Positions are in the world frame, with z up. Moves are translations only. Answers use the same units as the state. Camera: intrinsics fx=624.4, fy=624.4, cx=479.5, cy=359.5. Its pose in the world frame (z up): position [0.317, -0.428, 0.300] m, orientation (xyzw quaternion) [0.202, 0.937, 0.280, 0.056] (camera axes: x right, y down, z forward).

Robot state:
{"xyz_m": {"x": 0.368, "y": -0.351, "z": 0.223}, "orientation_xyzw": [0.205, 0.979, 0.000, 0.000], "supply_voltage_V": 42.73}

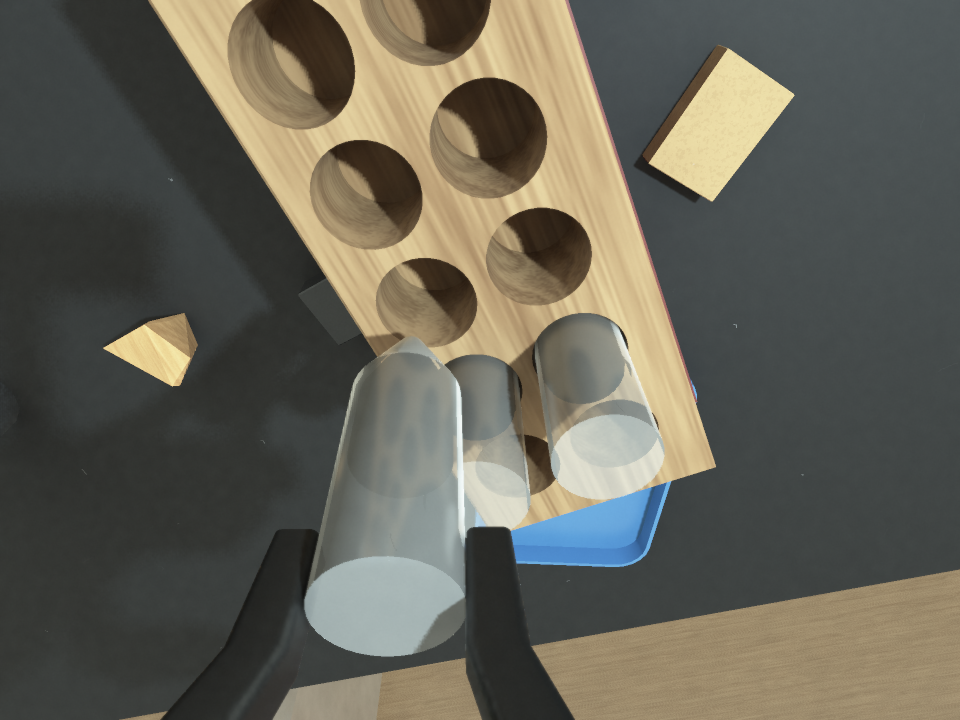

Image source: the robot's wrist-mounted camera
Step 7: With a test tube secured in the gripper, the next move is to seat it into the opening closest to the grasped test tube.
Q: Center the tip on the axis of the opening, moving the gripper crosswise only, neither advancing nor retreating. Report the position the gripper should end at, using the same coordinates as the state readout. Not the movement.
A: {"x": 0.361, "y": -0.357, "z": 0.223}
